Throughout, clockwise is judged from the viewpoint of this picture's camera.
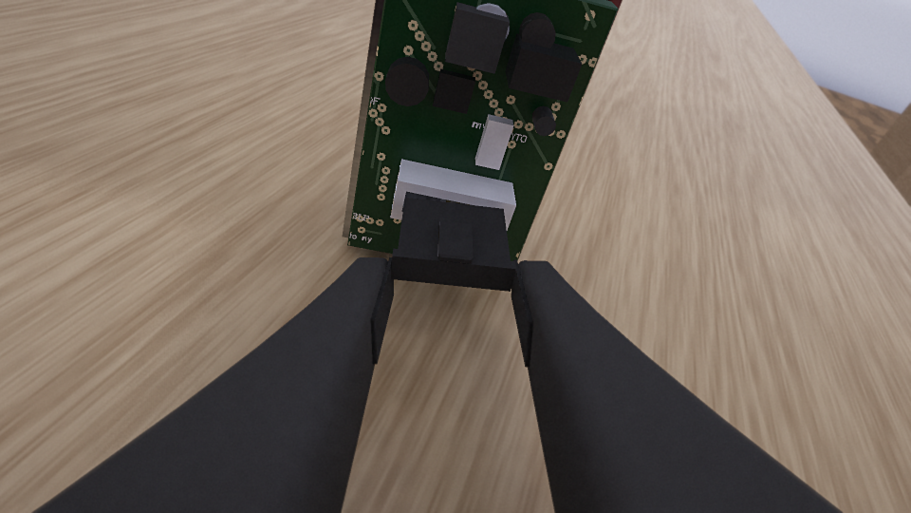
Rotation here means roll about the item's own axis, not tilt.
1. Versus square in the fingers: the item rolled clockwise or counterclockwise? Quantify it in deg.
7 deg clockwise
